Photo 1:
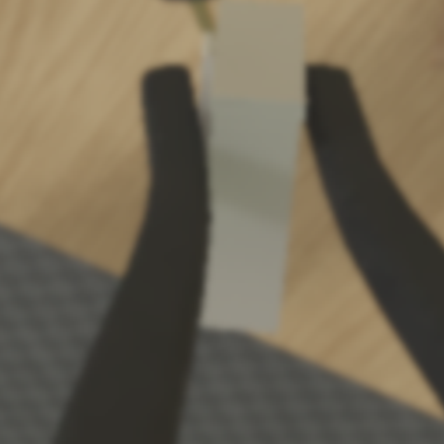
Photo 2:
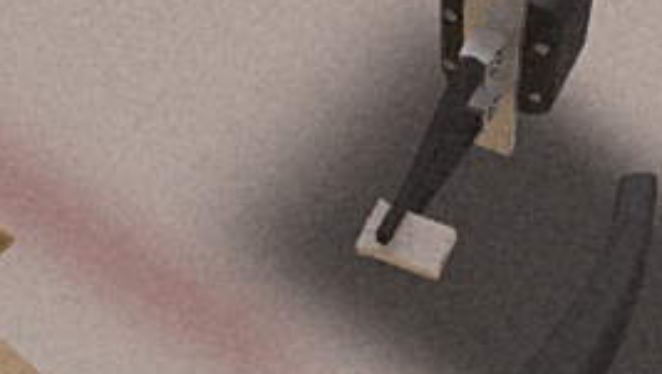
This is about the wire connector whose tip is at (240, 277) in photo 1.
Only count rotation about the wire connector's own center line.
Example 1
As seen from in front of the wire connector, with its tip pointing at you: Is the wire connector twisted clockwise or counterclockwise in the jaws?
counterclockwise
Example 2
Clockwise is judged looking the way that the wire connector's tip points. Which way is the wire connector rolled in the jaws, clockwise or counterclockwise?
clockwise
